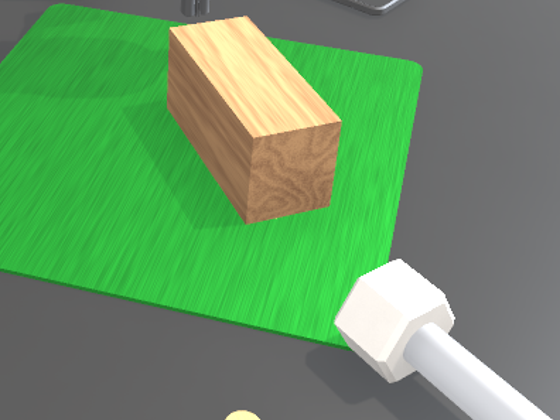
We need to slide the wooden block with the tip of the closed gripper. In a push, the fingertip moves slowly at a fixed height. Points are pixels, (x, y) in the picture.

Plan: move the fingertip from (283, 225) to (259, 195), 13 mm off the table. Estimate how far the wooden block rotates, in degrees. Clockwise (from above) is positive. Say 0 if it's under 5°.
0
